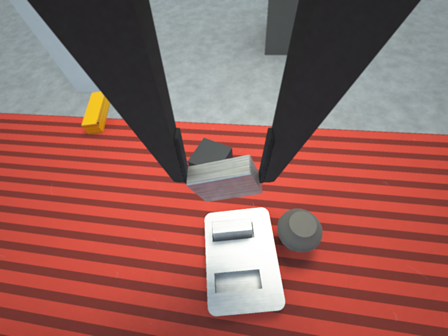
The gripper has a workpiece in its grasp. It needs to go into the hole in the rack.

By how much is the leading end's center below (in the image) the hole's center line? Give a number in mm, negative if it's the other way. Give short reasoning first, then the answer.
Leading end at (233, 189), hole at (237, 280)
Gap along the axis ≈ 72.1 mm
Pushed straight in, it lands at (237, 233)
Its miss has a component of 46.9 px toward the top of the picture
Scale that way ≈ 1.48 px/mm
Offset = 46.9 / 1.48 = 31.7 mm
=> -31.7

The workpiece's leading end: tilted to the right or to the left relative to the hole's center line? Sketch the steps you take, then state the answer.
Leading end at (233, 189)
20 mm back along its center line: (218, 171)
If it were straight, that would be at (231, 167)
The difference has a component of 12.7 px to the left
At about 2.4 px/mm, that's 12.7 / 2.4 = 5.3 mm
Its tail end leans asin(5.3 / 20) = 15° that way, so its leading end points to the right
=> right

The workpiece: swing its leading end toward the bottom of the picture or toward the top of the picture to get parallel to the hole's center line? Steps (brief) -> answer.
Leading end at (233, 189)
20 mm back along its center line: (218, 171)
If it were straight, that would be at (231, 167)
The difference has a component of 2.8 px toward the bottom of the picture
At about 2.04 px/mm, that's 2.8 / 2.04 = 1.4 mm
Its tail end leans asin(1.4 / 20) = 4° that way, so its leading end points toward the top of the picture
=> down

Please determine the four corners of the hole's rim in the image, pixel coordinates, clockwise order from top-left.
(214, 273), (259, 268), (262, 288), (215, 293)

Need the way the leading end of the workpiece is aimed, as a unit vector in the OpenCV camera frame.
[0.34, 0.45, 0.83]

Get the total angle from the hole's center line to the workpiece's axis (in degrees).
16°
